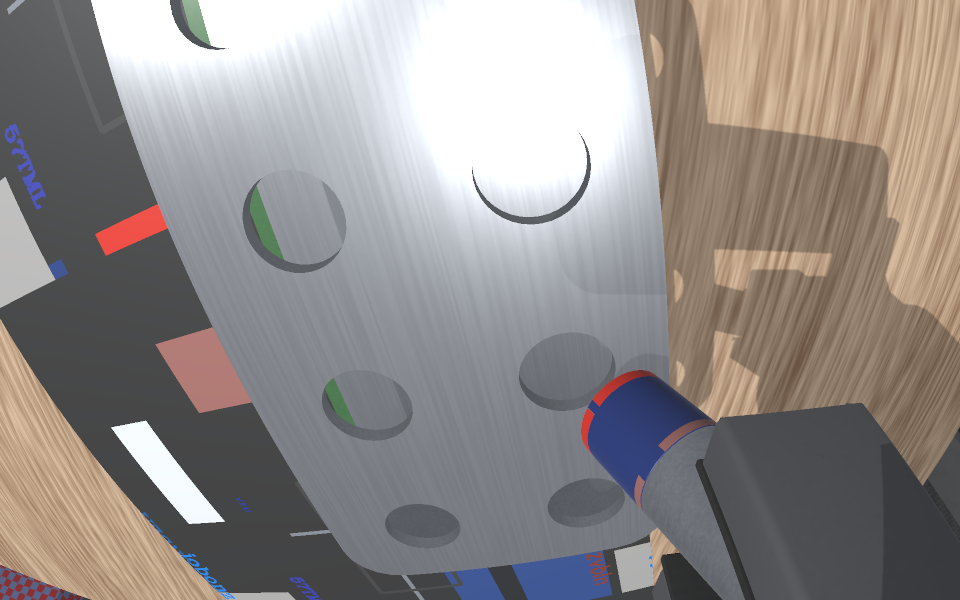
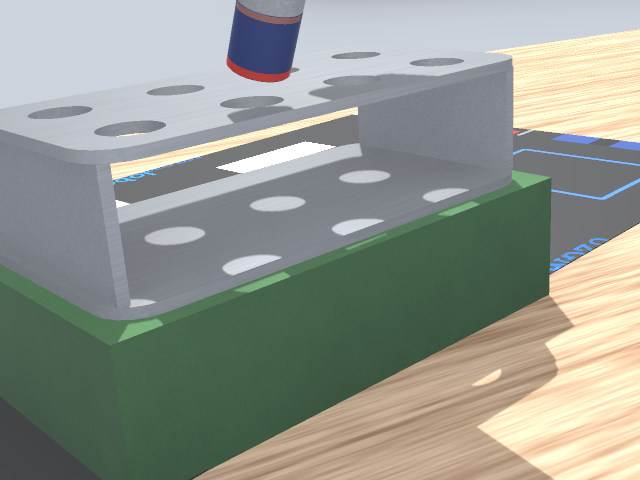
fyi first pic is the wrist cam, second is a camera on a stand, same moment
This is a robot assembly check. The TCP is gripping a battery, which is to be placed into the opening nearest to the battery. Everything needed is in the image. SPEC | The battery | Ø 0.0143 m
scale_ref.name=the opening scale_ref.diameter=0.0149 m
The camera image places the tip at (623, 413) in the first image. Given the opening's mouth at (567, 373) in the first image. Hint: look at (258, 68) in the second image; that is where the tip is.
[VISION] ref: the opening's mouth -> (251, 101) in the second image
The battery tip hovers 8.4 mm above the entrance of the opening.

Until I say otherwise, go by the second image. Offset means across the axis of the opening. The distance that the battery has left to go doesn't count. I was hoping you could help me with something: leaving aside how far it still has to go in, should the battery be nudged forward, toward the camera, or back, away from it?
back
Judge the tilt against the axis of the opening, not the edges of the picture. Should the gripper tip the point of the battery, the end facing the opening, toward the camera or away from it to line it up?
Toward the camera
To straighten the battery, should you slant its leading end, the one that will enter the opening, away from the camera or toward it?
toward
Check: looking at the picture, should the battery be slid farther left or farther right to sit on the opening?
Farther left
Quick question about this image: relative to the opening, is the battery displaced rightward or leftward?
It's displaced rightward.
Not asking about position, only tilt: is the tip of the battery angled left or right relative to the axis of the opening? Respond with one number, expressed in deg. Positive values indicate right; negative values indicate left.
-14
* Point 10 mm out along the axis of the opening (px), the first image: (577, 417)
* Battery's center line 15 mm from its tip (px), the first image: (688, 474)
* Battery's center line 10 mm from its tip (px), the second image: (266, 26)
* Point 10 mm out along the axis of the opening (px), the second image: (247, 58)
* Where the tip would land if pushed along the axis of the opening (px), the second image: (261, 106)
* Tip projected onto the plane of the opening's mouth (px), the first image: (611, 377)
